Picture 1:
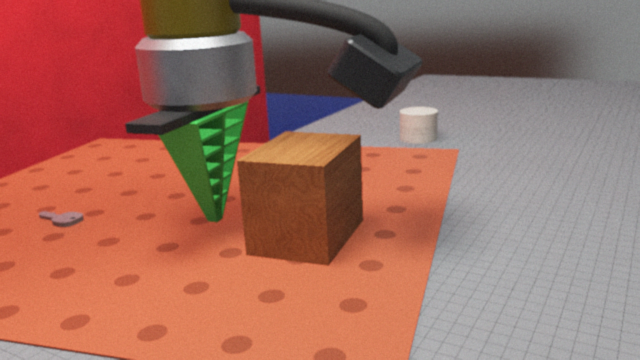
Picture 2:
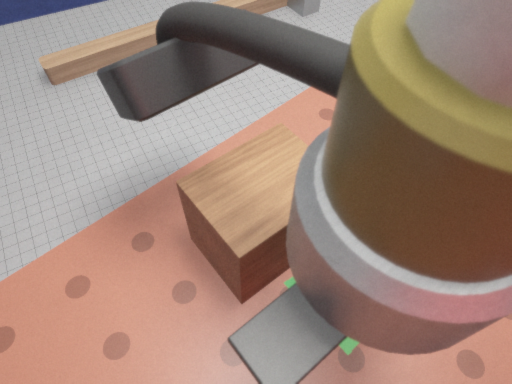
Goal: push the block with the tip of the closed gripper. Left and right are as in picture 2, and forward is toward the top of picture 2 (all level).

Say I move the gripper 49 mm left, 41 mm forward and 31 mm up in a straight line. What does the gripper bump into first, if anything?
The block
